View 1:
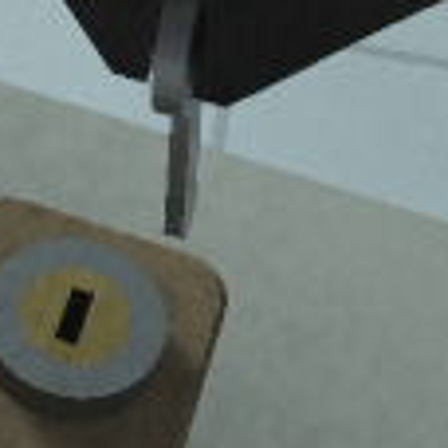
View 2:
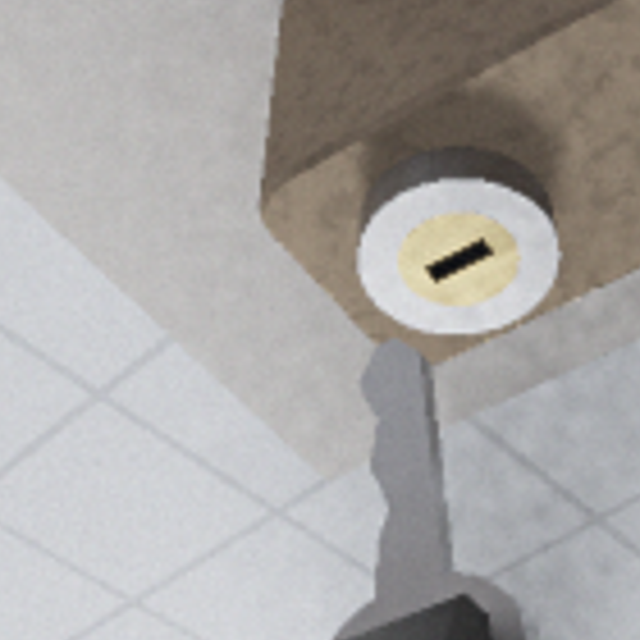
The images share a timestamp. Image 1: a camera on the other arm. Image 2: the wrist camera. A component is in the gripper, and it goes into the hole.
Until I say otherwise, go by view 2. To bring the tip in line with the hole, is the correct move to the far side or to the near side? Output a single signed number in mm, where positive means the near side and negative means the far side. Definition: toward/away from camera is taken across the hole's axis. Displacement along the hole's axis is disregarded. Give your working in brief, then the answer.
View 2: tip at [391, 347], hole at [458, 260]
View 1: tip at [179, 228], hole at [74, 316]
Let g be the gap along the axis, d the offset away from view 2's camera, and s the offset to the right in view 2
s ≈ -6.6 mm
In view 2 it looks 7.2 mm out along the axis: 0.64 g + 0.77 d + 0.03 s = 7.2
In view 1 it looks 8.8 mm across the axis (right is positive): -0.78 d - 0.62 s = 8.8
Solving: g = 18.8 mm, d = -6.0 mm
=> -6.0
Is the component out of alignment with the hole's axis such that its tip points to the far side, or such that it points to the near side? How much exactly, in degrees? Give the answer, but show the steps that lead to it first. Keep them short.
If it were straight, the component would be seen about 43° from end-on
It's seen about 48° from end-on
Its tail end leans 48 - 43 = 5° to the far side, so its tip points to the near side
=> Near side, 5°
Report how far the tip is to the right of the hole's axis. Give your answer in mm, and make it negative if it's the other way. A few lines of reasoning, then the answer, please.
Tip at [391, 347], hole at [458, 260]
Gap along the axis ≈ 18.9 mm
Pushed straight in, it lands at [390, 216]
Its miss has a component of 66.7 px left
Scale that way ≈ 10.04 px/mm
Offset = 66.7 / 10.04 = 6.6 mm
=> -6.6
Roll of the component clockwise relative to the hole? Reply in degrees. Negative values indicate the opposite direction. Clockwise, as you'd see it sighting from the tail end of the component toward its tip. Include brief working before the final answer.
Across its tip, its midline runs from [382, 352] to [400, 342]
Matched to the hole, that would run from [382, 352] to [400, 342]
So it's rolled about 0°
=> 0
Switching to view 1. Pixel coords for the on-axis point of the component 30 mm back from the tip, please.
[193, 43]
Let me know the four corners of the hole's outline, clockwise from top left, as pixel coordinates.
[72, 286], [94, 294], [76, 346], [53, 338]
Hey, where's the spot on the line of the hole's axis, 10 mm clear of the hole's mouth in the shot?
[84, 267]
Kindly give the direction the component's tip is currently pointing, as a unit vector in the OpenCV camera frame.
[0.10, 0.67, 0.73]
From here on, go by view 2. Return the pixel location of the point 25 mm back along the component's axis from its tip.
[413, 588]
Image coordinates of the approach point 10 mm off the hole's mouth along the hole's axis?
[463, 327]
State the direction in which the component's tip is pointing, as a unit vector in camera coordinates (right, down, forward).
[-0.06, -0.79, 0.61]
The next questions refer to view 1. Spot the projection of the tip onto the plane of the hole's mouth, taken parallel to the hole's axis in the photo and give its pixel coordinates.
[155, 322]
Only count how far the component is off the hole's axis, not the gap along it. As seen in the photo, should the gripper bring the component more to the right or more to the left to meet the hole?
It should bring it more to the left.
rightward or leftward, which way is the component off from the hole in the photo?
rightward
